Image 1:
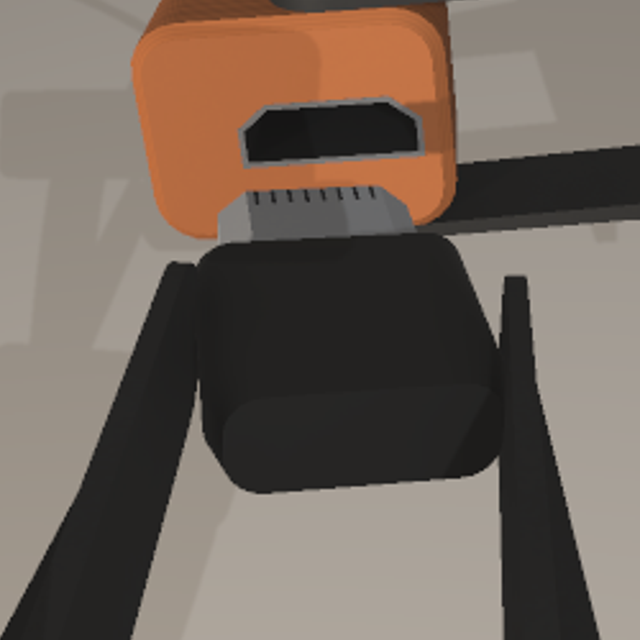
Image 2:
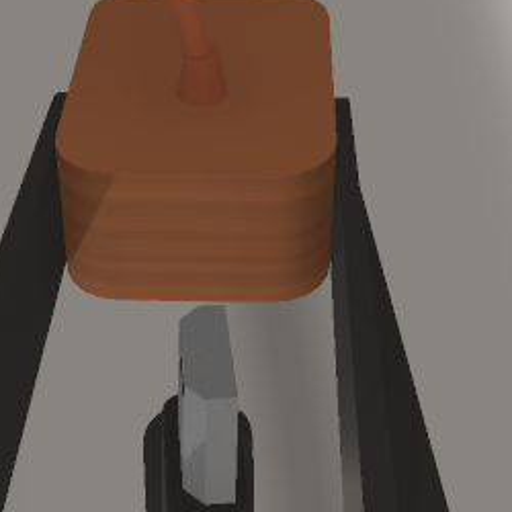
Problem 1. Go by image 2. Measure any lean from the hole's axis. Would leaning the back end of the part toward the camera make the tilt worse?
Yes
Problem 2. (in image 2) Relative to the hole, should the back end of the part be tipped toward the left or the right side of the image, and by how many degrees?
Toward the right side, 2 degrees
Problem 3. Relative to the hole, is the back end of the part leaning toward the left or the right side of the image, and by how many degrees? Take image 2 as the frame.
Toward the left side, 2 degrees
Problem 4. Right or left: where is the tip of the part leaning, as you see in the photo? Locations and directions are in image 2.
right
